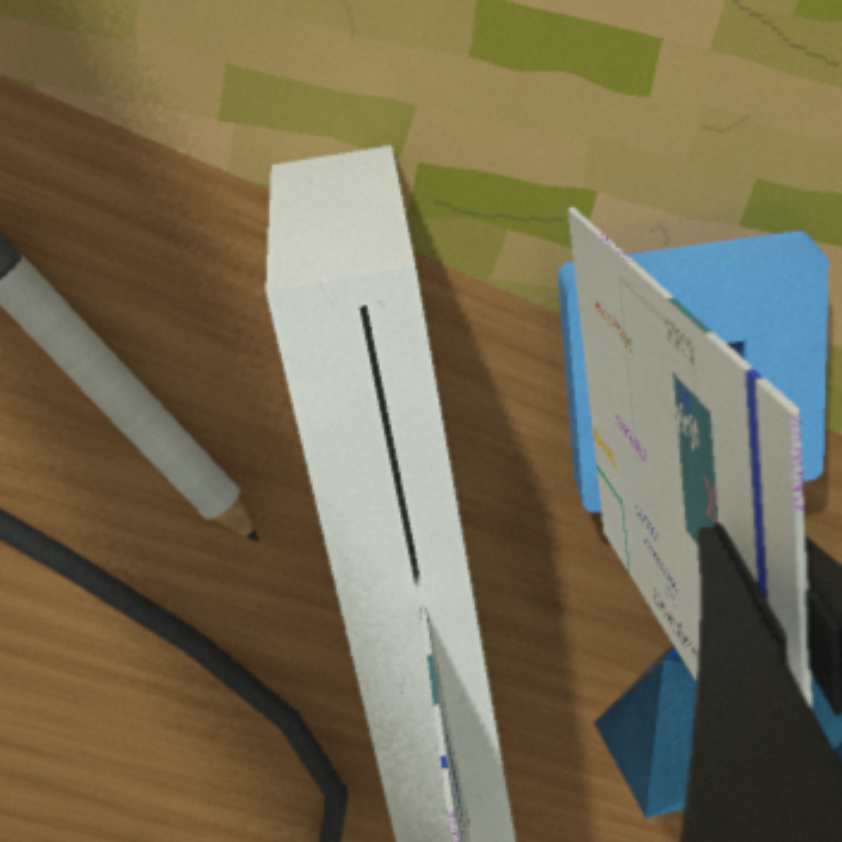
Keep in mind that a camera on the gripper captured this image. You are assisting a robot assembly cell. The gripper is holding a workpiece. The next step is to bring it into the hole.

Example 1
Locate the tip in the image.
(589, 378)

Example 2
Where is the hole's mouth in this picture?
(392, 454)

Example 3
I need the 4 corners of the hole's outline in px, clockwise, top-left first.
(360, 312), (368, 310), (421, 581), (414, 583)

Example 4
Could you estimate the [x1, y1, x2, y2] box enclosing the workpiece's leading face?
[568, 216, 608, 524]

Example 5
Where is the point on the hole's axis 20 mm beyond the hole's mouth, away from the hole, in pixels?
(400, 517)

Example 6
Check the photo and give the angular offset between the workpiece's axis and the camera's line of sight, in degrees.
25 degrees

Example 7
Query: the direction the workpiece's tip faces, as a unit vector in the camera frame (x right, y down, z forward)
[-0.22, -0.40, 0.89]

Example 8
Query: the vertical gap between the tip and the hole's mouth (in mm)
11.9 mm

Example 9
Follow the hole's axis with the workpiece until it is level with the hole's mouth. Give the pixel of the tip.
(576, 346)

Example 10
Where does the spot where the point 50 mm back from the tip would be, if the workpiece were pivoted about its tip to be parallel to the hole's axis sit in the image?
(660, 553)

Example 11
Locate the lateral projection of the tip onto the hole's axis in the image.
(397, 491)

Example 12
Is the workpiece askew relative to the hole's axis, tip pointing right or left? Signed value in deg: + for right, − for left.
-6

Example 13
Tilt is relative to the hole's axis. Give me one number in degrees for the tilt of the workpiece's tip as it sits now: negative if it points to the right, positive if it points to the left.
+6°

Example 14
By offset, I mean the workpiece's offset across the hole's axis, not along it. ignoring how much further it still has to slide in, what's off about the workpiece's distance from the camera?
it's too close

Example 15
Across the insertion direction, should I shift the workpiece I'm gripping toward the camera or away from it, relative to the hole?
I should shift it away from the camera.

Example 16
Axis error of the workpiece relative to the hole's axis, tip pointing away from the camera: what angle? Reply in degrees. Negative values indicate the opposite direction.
+5

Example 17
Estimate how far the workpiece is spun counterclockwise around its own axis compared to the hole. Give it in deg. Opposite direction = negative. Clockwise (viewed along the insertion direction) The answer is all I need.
-1

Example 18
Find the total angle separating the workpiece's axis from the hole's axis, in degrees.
8 degrees
